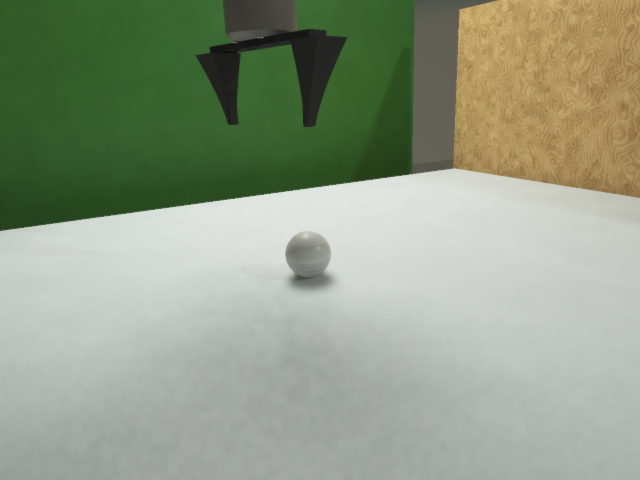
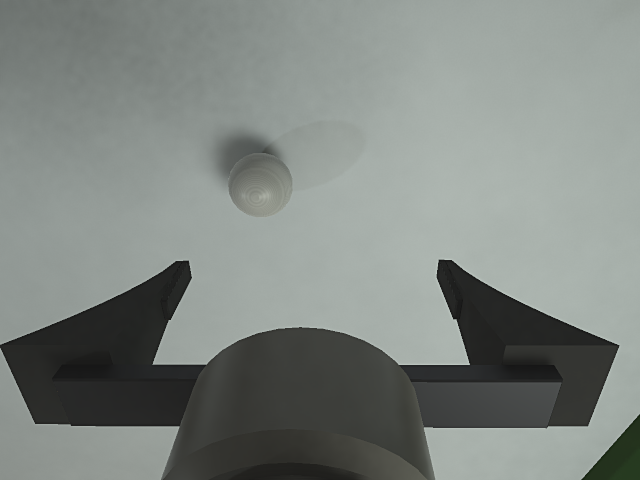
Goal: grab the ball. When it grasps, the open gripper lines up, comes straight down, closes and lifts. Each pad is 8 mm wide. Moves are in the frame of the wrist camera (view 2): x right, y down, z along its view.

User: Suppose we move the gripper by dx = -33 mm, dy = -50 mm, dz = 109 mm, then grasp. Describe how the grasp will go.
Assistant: It's held firmly, and lifts cleanly.

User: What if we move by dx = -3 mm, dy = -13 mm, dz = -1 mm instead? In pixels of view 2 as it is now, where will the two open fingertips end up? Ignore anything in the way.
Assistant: [182, 235] and [430, 234]

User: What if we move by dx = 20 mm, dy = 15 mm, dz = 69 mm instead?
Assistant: [262, 288] and [439, 287]
